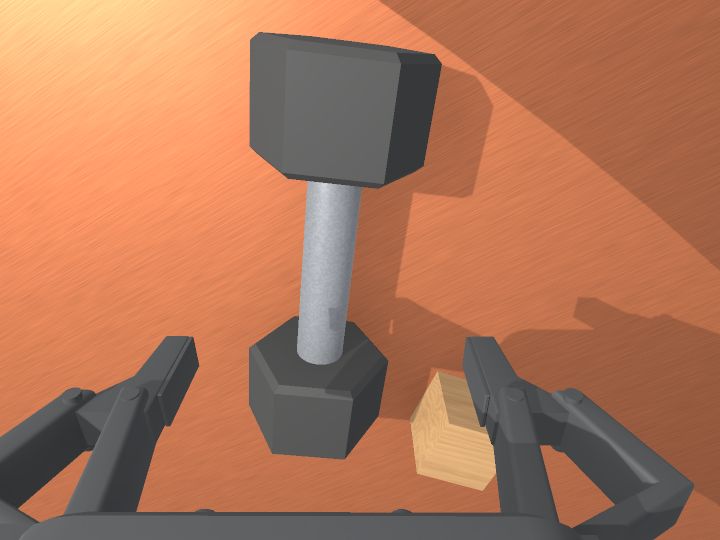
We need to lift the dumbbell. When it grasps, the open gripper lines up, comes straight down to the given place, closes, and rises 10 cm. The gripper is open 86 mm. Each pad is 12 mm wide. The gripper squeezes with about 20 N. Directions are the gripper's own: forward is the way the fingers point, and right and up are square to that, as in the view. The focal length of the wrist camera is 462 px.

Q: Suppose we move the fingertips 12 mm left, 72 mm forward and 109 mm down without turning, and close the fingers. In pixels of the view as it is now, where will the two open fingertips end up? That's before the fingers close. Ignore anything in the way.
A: (247, 425) and (398, 425)

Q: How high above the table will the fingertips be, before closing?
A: 37 mm

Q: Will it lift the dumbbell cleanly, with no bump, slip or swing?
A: No.
